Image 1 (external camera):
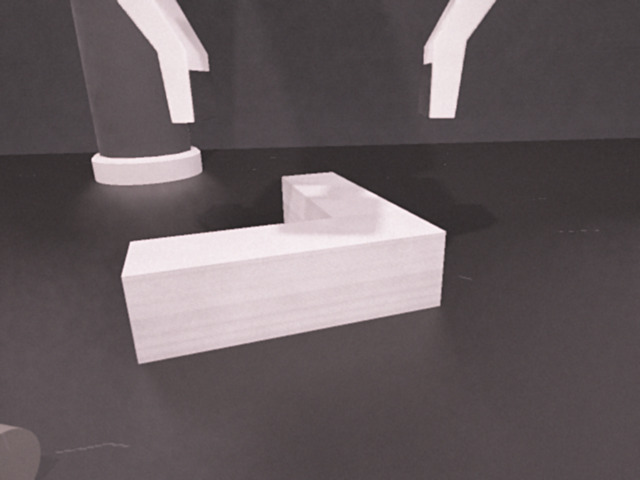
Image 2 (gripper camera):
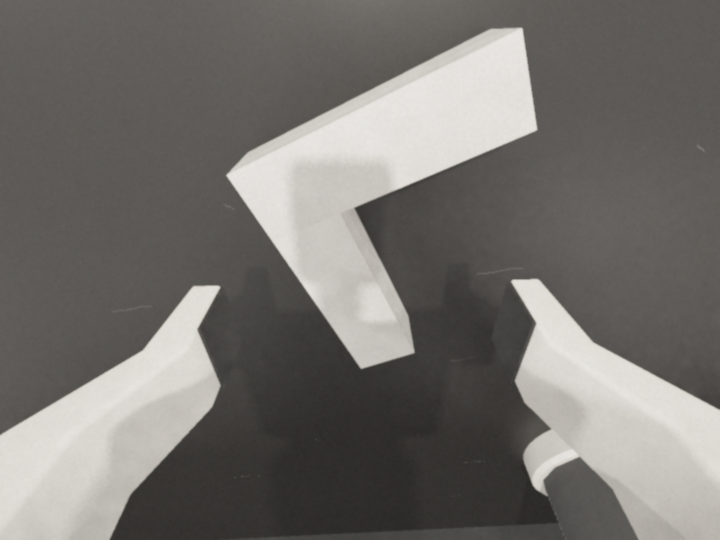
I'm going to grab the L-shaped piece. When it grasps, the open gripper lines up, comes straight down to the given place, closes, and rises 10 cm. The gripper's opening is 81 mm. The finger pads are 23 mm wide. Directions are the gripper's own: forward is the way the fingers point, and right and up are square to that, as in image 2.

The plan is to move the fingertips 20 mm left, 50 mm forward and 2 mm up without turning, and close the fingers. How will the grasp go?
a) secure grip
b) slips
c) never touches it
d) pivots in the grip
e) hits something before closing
a

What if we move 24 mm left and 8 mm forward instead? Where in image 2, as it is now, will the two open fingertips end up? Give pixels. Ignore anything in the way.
(166, 300) and (414, 295)

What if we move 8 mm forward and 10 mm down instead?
(247, 322) and (484, 318)

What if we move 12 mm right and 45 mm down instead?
(292, 402) and (504, 399)
